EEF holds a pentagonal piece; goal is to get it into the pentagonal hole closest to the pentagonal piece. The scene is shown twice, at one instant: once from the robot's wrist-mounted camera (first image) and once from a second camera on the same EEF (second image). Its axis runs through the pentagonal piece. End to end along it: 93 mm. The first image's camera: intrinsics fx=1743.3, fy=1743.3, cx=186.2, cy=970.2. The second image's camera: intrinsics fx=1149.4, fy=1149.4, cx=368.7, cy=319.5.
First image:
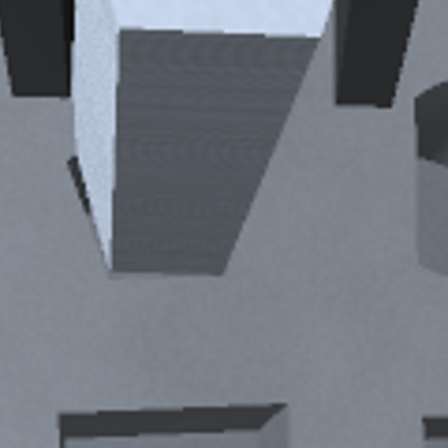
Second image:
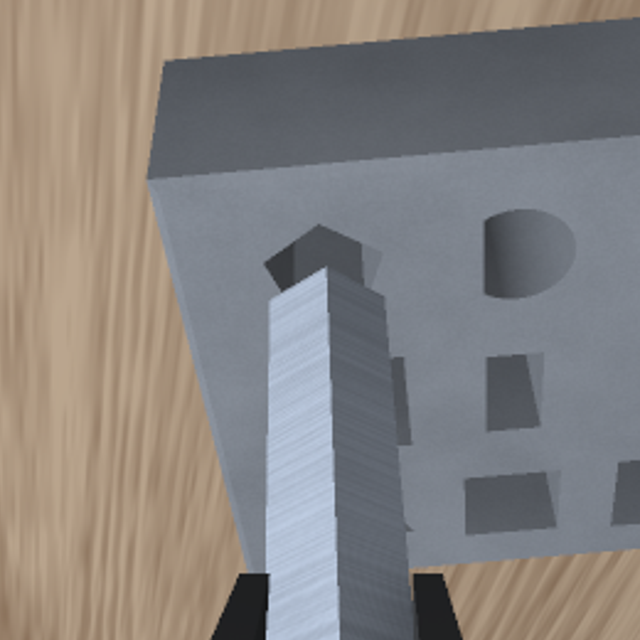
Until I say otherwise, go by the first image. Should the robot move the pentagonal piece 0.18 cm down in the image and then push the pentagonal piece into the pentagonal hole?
Not yet. That move goes the wrong way. Roll the pentagonal piece 4° counterclockwise, as seen from its back end. Move the pentagonal piece 0.18 cm up in the image. Then slide it straight in.
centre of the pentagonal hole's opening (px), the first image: (163, 191)
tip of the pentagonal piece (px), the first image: (168, 190)
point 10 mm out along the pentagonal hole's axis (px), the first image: (166, 172)
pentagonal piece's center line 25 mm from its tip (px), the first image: (177, 137)
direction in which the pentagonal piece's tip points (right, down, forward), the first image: [-0.05, -0.22, 0.97]
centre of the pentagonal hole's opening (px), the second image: (325, 272)
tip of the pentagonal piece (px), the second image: (327, 311)
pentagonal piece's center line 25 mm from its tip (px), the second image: (331, 410)
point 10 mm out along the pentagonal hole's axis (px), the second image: (326, 307)
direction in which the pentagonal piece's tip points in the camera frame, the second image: [-0.05, -0.69, 0.72]
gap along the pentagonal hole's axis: 0.92 cm
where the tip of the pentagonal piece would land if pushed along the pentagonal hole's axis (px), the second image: (326, 279)
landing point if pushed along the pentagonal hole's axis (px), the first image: (165, 206)
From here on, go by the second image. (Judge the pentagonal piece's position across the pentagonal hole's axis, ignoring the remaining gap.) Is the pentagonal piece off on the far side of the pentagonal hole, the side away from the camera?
Yes
